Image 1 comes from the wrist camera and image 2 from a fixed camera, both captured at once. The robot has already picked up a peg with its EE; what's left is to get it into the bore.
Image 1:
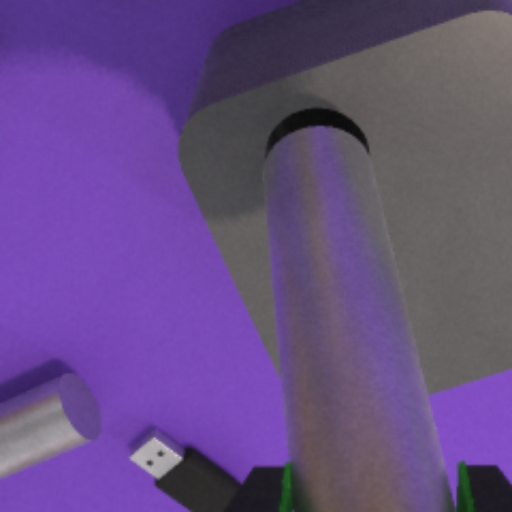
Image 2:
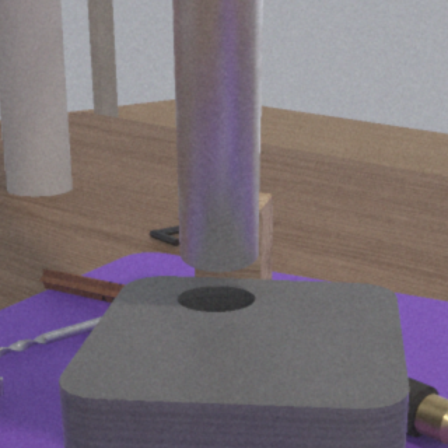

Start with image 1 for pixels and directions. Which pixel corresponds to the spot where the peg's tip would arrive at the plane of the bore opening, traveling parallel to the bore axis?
(317, 148)
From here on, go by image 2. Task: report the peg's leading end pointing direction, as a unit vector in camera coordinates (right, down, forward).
[-0.06, 0.85, 0.52]
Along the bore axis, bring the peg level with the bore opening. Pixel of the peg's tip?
(219, 296)
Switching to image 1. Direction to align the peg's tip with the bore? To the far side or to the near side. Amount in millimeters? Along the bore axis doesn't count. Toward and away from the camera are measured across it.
2 mm to the far side
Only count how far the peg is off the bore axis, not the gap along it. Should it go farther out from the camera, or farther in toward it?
Farther out from the camera, 2 mm.
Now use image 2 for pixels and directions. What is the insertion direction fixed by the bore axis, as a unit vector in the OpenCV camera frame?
[-0.03, 0.93, 0.36]
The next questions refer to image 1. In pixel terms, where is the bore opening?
(317, 157)
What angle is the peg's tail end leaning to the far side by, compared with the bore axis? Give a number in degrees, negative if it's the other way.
9
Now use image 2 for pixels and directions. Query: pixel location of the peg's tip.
(219, 253)
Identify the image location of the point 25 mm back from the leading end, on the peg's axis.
(218, 166)
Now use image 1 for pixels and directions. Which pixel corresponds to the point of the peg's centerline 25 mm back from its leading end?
(330, 252)
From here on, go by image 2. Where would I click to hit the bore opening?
(216, 298)
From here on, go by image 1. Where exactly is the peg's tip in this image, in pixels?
(317, 173)
